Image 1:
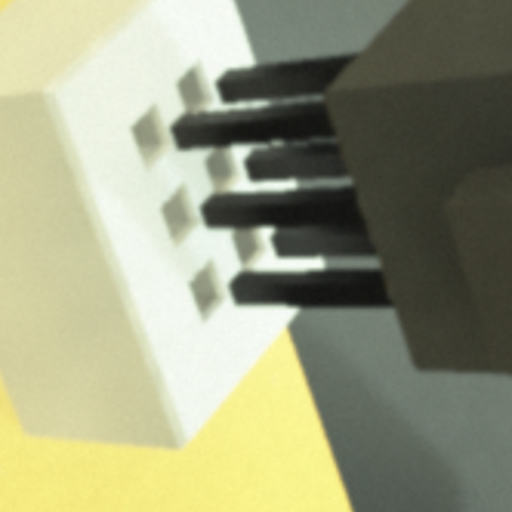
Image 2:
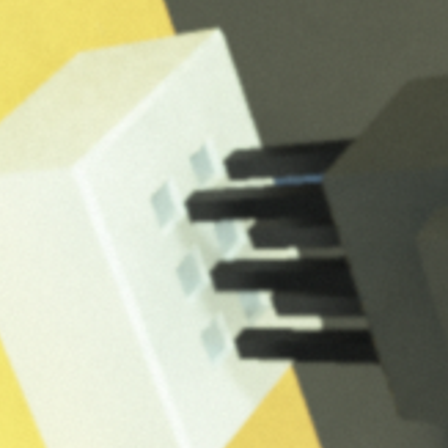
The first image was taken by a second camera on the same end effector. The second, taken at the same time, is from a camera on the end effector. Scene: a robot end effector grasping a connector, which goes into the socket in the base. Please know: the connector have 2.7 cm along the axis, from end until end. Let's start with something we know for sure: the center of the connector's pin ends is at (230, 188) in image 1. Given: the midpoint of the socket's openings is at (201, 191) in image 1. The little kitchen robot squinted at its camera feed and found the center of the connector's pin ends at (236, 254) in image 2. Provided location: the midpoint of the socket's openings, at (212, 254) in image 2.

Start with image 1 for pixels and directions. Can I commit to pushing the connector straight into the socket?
Yes. It's lined up and straight, so guide it straight in.

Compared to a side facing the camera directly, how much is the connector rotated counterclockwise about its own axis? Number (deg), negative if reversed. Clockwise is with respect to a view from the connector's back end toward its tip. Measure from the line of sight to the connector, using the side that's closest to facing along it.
29
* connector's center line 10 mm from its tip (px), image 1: (428, 177)
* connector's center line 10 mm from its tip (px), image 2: (412, 249)
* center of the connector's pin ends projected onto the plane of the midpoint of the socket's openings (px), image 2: (211, 255)
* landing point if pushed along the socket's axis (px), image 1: (202, 189)
